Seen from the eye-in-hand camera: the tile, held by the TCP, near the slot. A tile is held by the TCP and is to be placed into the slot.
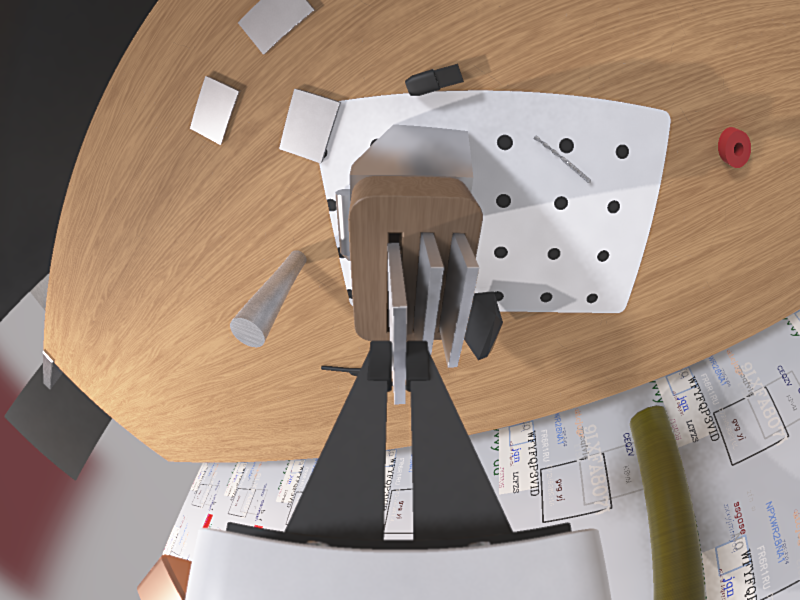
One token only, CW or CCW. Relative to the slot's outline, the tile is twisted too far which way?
CCW

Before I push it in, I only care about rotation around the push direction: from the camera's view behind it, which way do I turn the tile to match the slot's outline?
Clockwise

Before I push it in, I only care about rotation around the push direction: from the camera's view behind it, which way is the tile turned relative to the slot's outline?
Counterclockwise

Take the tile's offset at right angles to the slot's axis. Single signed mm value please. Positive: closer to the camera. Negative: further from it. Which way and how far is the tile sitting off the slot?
-3.9
